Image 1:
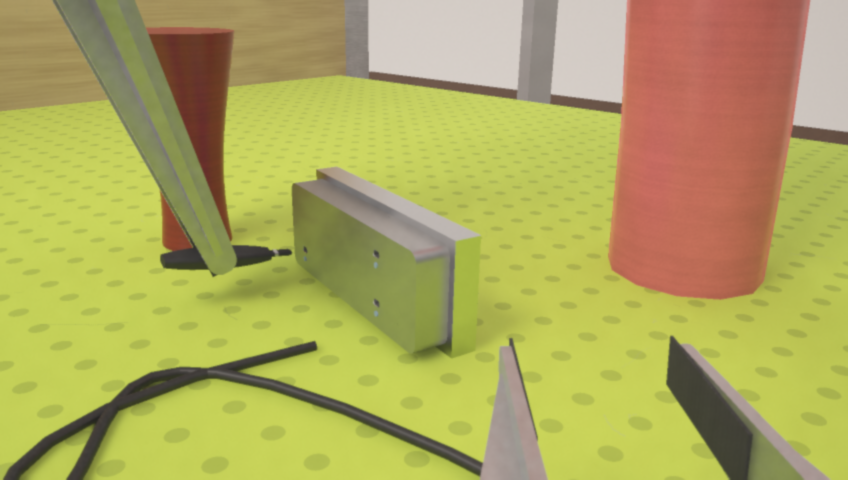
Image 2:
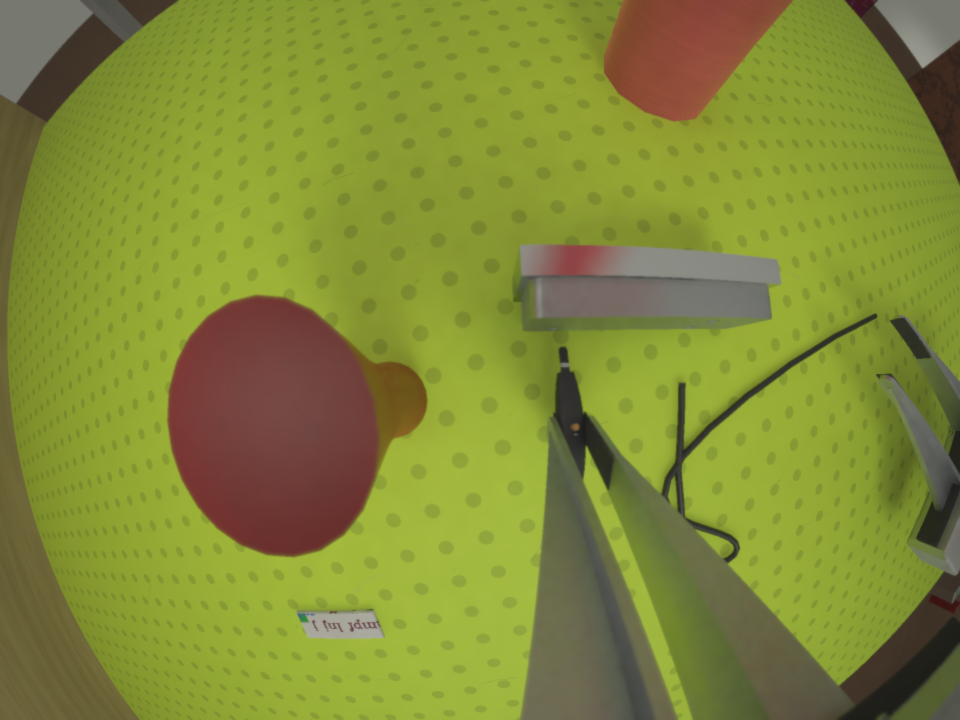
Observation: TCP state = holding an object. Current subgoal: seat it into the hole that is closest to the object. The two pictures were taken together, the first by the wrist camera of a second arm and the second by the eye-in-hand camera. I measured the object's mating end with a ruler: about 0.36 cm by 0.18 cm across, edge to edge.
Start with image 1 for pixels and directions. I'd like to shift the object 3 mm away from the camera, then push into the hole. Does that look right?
Not yet. Swing the object's tail end 6° down in the image and 5° away from the camera, pivoting on its tip. Twist it 13° counterclockwise, as seen from its tail end. Then make that move, and slide it straight in.
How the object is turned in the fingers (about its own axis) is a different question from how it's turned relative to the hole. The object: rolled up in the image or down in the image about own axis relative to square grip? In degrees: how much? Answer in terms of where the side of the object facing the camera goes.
Unclear from this view: probably between 2° up and 26° down. I'd look again from closer, or from another side.
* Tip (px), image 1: (291, 251)
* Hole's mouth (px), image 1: (305, 249)
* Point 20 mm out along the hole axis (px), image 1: (259, 258)
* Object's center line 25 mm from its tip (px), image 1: (232, 256)
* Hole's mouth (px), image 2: (554, 328)
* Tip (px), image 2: (562, 347)
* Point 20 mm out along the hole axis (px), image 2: (556, 380)
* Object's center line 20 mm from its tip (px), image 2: (568, 399)
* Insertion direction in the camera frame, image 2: [-0.03, -1.00, 0.04]
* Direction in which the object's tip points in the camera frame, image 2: [-0.07, -0.98, 0.18]
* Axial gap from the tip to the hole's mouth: 7 mm
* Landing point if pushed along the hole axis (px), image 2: (561, 327)
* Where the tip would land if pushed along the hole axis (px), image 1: (307, 248)
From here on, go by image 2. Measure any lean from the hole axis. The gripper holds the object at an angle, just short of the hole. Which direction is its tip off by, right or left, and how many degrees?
Left, 4 degrees
